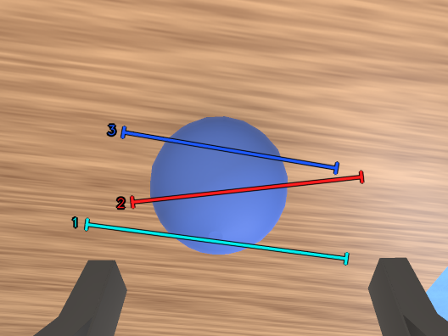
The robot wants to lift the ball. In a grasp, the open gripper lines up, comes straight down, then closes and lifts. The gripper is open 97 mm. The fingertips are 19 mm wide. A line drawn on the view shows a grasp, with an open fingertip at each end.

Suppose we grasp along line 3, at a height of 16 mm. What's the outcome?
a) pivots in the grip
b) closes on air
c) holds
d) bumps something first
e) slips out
c
